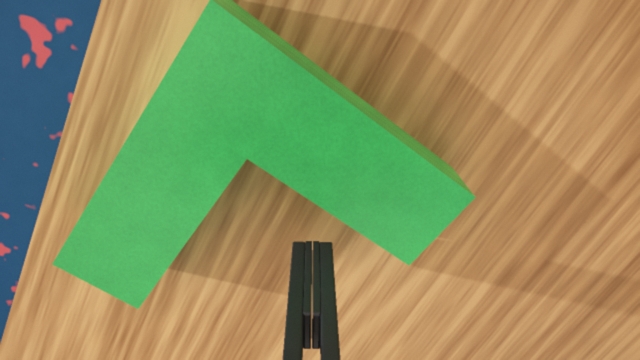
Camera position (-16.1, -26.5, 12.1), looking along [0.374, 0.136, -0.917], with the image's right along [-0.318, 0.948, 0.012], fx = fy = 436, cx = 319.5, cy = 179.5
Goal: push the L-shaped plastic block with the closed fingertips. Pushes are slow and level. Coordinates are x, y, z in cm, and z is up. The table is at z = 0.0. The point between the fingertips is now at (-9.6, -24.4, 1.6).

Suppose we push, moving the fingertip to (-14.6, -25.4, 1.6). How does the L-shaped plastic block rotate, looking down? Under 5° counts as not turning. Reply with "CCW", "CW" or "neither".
CCW

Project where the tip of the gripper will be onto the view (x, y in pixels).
(337, 75)

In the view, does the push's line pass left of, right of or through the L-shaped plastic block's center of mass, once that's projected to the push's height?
Right of it
